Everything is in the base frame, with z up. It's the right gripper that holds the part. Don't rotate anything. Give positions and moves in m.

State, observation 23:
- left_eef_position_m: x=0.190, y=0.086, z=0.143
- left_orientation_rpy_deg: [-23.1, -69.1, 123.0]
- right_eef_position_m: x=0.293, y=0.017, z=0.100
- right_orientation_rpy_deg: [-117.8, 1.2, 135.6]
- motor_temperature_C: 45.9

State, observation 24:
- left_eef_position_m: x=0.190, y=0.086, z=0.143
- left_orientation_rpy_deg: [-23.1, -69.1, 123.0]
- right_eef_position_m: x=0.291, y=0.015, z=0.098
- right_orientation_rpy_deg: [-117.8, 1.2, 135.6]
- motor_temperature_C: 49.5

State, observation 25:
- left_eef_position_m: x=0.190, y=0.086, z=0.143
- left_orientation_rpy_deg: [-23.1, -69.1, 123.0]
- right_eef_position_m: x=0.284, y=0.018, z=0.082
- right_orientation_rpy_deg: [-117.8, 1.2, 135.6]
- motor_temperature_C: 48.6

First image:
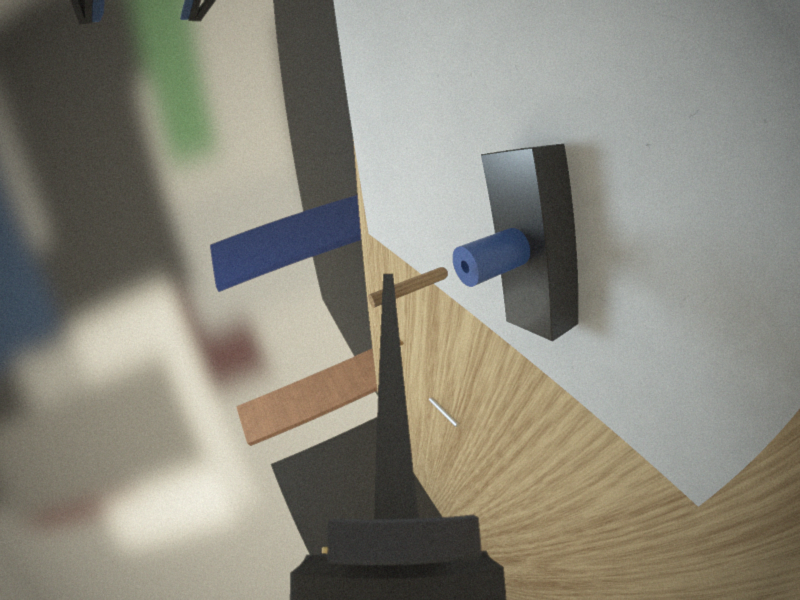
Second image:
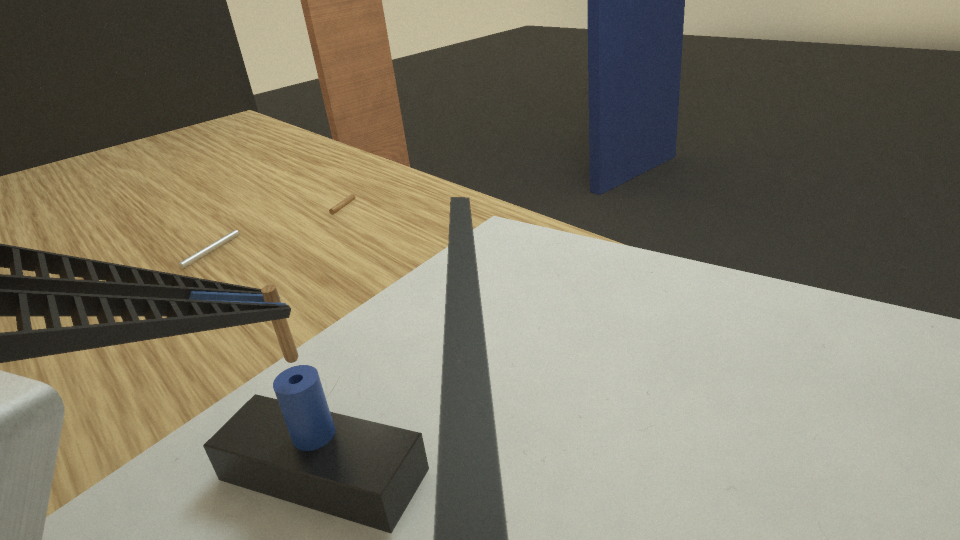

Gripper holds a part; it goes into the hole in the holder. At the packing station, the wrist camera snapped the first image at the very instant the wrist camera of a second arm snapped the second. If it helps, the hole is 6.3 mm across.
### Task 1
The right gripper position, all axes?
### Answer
x=0.284, y=0.018, z=0.082
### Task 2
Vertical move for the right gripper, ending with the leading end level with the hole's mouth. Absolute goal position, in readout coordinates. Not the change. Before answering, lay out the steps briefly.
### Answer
Now at x=0.284, y=0.018, z=0.082
Move by x=0.000, y=0.000, z=-0.009
x: 0.284 + 0.000 = 0.284
y: 0.018 + 0.000 = 0.018
z: 0.082 - 0.009 = 0.073
Answer: x=0.284, y=0.018, z=0.073
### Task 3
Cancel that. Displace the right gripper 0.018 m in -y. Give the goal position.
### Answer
x=0.284, y=0.000, z=0.082
